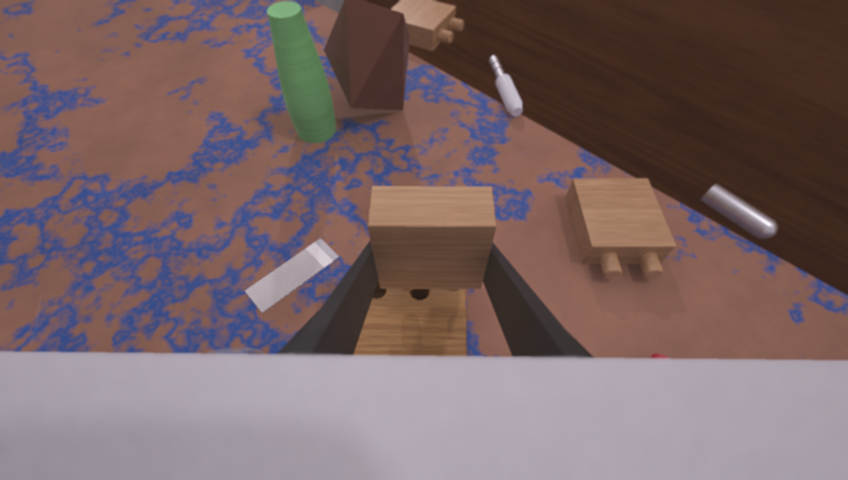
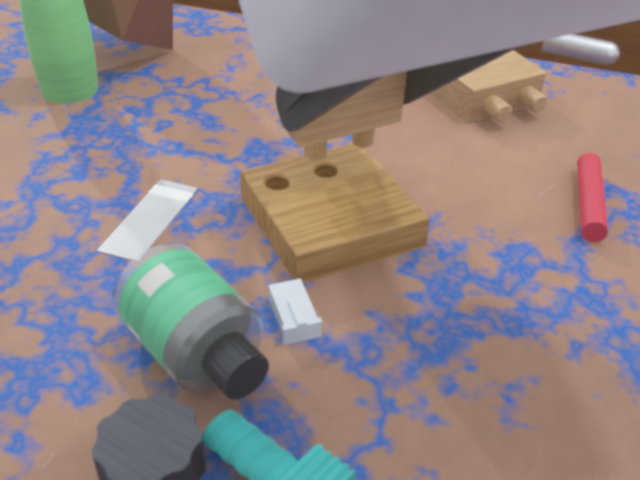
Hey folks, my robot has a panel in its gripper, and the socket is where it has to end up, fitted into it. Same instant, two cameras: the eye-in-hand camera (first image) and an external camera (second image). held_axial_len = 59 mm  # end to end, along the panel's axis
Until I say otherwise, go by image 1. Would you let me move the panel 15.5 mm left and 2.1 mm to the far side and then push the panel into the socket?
Yes. It's already straight, so go ahead.
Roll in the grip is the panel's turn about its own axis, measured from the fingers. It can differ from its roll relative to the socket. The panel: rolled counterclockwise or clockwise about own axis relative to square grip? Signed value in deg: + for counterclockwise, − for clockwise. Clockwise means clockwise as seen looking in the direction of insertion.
0
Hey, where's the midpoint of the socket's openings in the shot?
(398, 289)
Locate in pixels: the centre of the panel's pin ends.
(430, 283)
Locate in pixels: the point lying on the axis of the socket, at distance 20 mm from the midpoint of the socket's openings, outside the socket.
(395, 269)
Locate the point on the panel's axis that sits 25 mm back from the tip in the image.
(430, 255)
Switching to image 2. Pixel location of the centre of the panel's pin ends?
(339, 148)
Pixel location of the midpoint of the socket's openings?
(302, 175)
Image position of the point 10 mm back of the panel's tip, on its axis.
(340, 127)
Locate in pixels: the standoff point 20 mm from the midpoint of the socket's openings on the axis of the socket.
(302, 132)
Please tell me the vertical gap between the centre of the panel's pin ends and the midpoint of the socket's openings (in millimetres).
9.1
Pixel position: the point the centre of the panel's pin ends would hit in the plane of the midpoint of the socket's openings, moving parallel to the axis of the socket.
(338, 167)
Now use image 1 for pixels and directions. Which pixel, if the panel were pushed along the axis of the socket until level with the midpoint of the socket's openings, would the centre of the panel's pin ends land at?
(430, 292)
